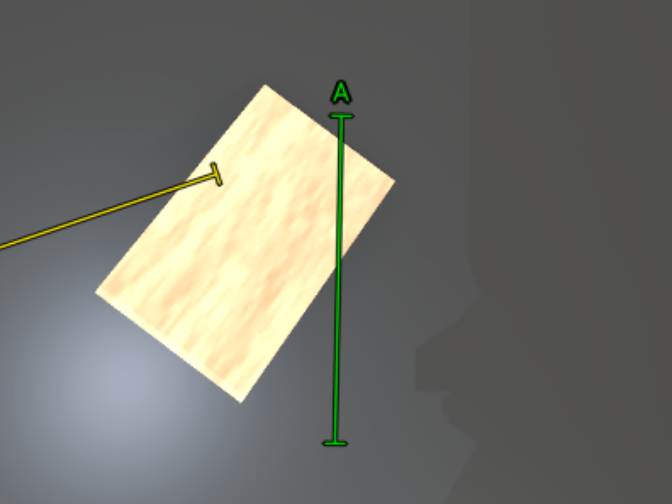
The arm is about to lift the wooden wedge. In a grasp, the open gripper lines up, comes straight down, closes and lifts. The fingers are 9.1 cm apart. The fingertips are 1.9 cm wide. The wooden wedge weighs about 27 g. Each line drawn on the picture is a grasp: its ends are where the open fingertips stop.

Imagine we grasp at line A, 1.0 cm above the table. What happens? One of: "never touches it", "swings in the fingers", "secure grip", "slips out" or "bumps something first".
slips out
